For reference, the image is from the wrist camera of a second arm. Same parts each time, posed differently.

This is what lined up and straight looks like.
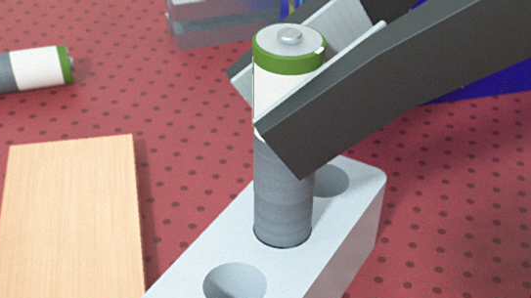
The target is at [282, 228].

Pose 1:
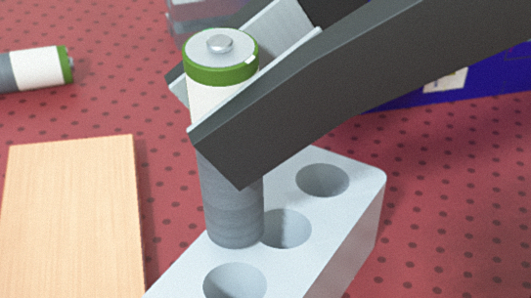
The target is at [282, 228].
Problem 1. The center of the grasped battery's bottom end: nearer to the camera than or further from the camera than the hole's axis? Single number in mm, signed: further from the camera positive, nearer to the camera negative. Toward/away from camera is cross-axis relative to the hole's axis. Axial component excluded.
-1.6
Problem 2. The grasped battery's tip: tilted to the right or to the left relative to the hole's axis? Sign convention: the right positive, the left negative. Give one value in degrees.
2
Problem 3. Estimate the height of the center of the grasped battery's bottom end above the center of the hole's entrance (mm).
1.4

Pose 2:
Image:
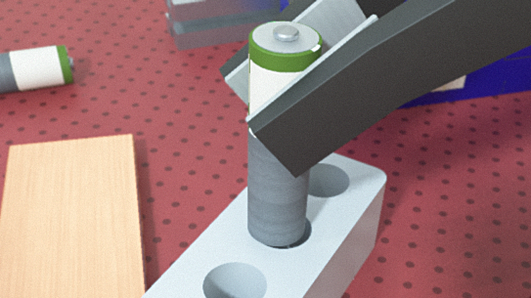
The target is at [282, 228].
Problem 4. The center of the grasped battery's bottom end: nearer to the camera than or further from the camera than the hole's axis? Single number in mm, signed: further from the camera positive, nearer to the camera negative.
-0.5
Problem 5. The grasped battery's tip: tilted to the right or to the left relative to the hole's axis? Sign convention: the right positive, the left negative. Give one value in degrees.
-1
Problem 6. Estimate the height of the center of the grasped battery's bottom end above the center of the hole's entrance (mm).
0.6

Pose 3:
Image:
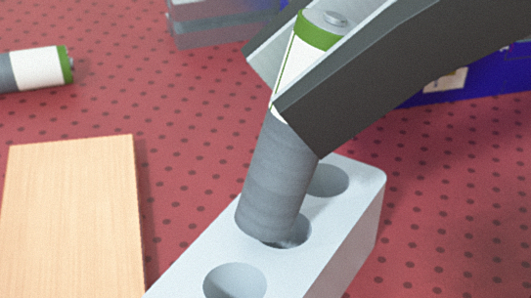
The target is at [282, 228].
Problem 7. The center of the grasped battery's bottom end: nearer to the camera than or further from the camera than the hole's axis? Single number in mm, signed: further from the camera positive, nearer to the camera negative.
-4.0
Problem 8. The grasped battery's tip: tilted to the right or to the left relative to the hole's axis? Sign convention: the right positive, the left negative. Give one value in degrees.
-16
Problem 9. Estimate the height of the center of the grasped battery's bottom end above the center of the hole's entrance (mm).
4.8

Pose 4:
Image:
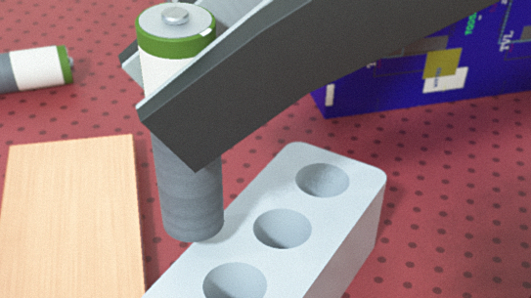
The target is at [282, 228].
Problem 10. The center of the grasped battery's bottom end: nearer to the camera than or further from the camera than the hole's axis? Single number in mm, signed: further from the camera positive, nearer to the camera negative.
-4.3
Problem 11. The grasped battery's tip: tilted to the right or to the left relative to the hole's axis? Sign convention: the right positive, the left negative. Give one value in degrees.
0
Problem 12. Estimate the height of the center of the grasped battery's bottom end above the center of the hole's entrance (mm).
6.8

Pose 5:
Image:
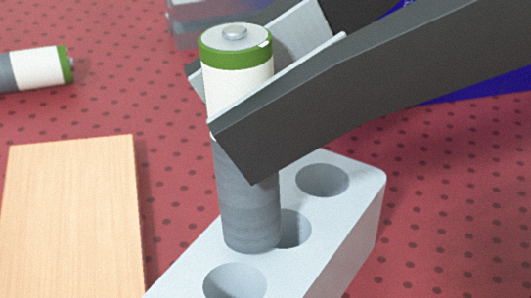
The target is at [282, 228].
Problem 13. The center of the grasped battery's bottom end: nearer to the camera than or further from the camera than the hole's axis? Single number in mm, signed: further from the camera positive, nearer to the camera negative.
-4.0
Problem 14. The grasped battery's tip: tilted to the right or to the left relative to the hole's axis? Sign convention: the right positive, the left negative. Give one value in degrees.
4
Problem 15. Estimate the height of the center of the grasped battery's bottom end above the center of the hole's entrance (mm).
0.8

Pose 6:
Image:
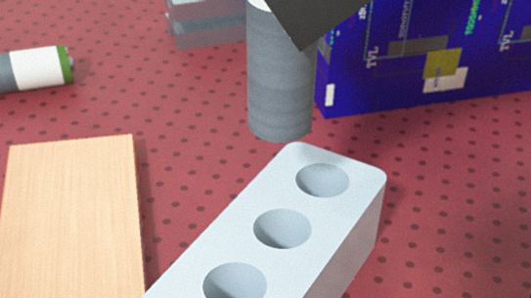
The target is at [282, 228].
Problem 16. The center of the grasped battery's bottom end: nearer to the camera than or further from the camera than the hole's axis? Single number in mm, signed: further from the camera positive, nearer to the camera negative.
4.5
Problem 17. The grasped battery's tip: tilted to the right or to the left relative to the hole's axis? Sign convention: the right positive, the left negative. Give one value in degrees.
0
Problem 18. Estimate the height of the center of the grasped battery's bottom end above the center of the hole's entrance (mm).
27.7

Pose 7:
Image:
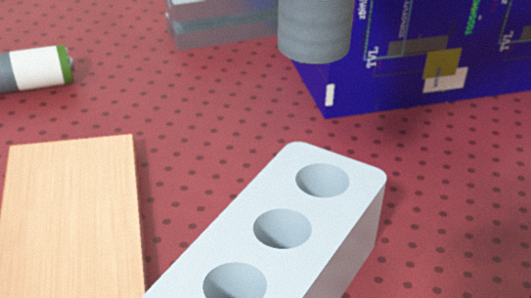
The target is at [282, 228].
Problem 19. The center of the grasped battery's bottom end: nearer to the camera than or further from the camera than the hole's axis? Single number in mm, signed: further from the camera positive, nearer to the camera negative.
2.6
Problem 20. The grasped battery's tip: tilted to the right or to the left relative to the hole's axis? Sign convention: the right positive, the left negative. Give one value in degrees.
0
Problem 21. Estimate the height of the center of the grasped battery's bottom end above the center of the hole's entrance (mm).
47.3
